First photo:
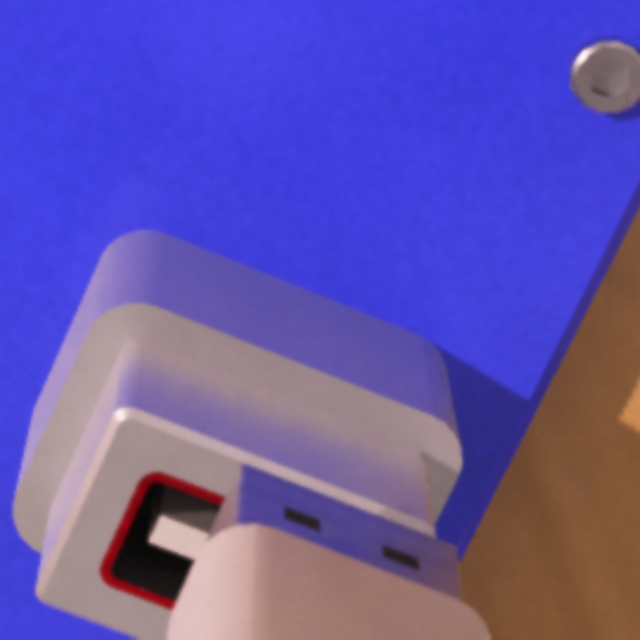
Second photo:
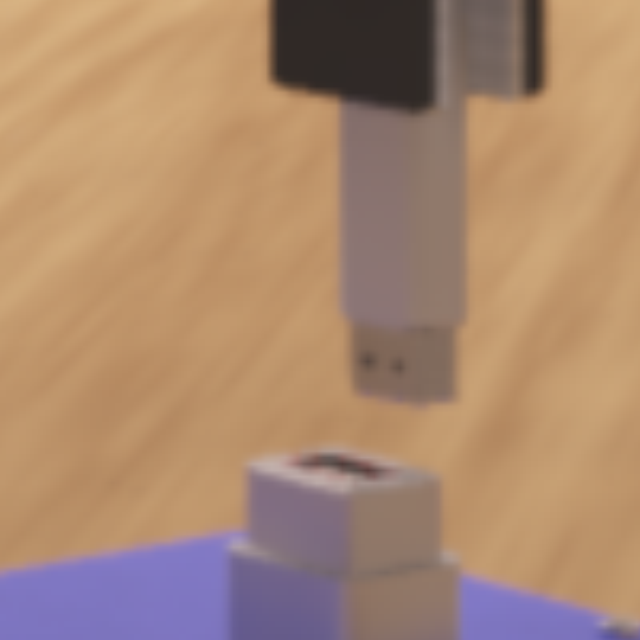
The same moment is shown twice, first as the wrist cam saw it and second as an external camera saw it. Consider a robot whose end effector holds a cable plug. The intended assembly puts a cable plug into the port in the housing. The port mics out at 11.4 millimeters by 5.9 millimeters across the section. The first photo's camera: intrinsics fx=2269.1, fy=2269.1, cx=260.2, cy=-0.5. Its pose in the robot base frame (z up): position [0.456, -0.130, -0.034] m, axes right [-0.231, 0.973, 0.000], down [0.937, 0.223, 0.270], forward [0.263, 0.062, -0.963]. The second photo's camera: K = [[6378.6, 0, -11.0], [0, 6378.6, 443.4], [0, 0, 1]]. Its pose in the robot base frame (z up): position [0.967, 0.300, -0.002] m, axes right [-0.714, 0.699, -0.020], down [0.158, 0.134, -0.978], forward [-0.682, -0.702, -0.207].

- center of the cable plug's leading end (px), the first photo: (327, 550)
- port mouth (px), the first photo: (234, 567)
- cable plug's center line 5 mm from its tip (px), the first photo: (329, 603)
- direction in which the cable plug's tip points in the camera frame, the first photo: [0.02, -0.24, 0.97]
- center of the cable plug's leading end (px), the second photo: (404, 397)
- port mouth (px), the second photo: (342, 467)
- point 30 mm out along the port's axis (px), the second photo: (340, 168)
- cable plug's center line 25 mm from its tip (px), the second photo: (402, 146)
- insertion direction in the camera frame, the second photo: [0.02, 0.98, 0.21]
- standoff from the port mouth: 6.7 mm
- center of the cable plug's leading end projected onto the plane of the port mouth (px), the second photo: (405, 462)
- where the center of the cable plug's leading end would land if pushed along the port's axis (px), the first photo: (324, 482)
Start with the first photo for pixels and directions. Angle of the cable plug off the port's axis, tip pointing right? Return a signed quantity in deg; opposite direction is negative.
1
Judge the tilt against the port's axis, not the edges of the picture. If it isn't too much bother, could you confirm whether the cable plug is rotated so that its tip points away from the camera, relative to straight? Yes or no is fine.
Yes
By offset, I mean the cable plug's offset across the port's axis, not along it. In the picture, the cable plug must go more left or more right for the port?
More left
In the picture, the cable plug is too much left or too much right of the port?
Too much right
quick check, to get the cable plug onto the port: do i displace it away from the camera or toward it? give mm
away from the camera, 4.6 mm
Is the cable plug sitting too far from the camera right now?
No
